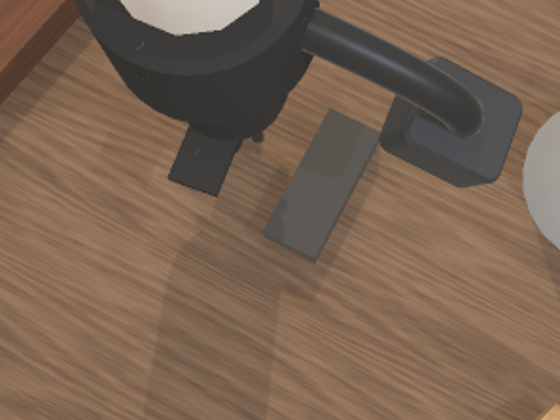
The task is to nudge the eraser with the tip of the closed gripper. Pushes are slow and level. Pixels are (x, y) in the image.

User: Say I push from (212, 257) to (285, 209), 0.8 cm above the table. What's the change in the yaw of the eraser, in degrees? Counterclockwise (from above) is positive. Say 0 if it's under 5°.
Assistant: 16
